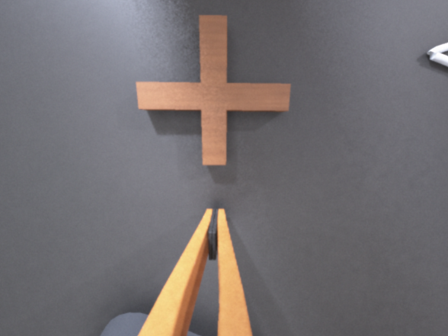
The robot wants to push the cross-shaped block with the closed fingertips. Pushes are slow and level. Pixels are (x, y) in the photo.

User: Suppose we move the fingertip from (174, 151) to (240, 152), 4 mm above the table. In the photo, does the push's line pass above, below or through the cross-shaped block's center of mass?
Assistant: Below it

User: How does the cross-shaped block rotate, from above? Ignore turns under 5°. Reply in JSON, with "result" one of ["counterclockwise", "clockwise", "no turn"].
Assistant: {"result": "counterclockwise"}
